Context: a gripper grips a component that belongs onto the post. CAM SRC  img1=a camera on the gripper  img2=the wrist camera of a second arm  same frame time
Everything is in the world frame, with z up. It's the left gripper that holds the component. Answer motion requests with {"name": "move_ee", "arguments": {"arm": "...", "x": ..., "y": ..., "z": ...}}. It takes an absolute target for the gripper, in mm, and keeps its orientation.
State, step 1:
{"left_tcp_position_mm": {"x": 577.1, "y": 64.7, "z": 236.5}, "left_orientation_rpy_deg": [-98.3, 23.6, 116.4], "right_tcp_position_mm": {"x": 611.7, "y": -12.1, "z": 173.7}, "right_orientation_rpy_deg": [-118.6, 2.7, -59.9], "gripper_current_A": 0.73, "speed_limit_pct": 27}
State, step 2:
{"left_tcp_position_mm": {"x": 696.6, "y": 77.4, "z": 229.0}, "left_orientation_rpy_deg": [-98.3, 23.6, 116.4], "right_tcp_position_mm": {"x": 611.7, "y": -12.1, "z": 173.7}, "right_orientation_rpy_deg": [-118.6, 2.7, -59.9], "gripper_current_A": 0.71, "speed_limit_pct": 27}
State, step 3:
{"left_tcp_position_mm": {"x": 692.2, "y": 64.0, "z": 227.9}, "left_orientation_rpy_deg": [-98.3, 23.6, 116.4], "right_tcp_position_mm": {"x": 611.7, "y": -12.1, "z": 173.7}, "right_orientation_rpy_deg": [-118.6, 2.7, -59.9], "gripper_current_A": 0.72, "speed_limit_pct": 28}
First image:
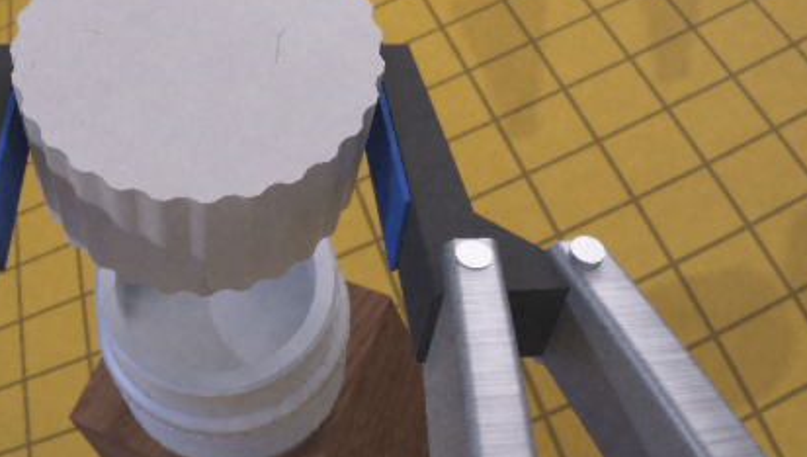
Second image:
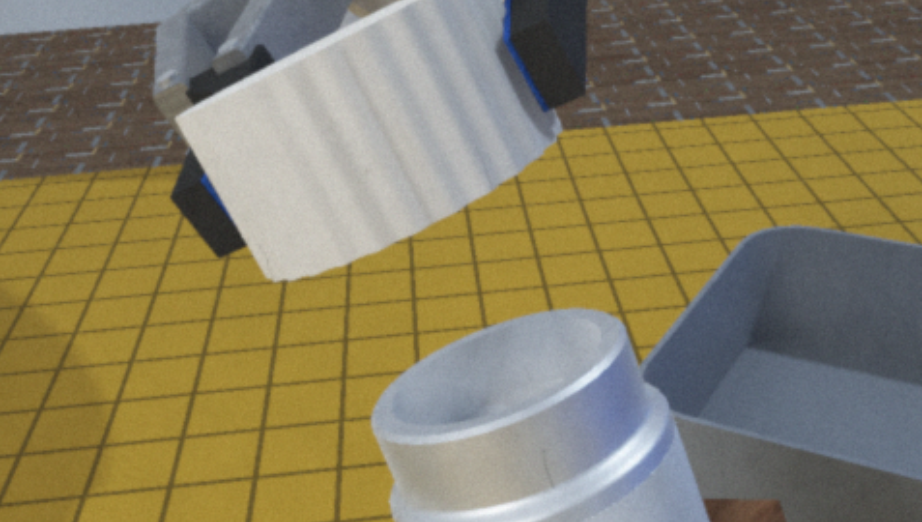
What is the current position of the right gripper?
{"x": 611.7, "y": -12.1, "z": 173.7}
